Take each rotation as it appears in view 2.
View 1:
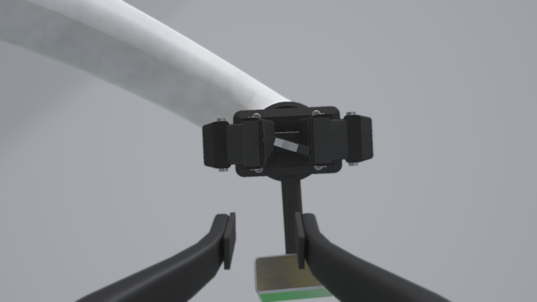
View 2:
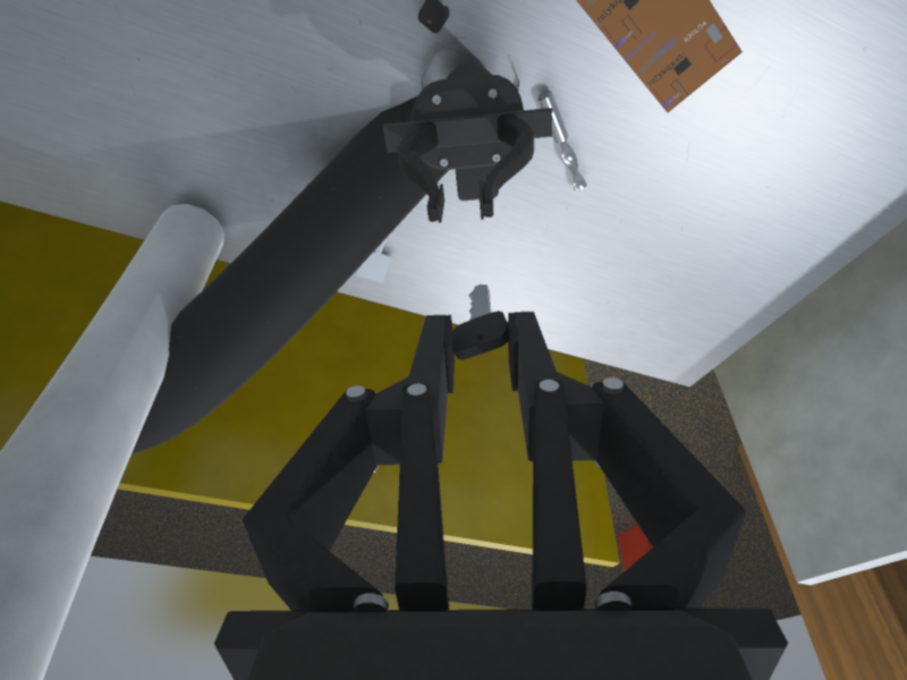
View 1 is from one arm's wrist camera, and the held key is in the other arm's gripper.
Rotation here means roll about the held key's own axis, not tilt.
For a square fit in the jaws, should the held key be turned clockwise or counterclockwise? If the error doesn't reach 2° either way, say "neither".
clockwise
